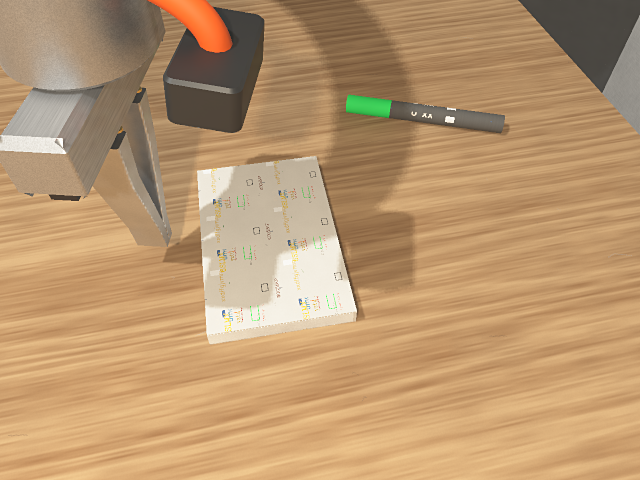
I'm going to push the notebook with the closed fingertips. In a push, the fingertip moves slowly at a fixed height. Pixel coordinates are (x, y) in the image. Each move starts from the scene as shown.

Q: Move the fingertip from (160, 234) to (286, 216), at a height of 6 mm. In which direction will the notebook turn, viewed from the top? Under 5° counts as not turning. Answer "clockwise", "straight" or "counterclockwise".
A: clockwise

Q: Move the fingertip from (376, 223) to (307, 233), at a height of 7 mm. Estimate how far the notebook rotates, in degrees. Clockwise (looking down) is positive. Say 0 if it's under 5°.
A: 0

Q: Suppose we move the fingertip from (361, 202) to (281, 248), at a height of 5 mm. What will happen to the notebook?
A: It slides, and turns clockwise by about 15° (seen from above).

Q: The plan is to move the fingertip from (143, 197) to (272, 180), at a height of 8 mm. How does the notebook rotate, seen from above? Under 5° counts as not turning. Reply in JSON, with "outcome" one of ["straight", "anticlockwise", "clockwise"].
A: {"outcome": "clockwise"}

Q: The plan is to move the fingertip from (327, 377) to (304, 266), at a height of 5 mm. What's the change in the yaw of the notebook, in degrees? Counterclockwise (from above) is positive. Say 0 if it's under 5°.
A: 8

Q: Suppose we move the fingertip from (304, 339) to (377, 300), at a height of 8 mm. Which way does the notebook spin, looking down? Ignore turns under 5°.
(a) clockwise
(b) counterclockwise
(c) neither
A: b
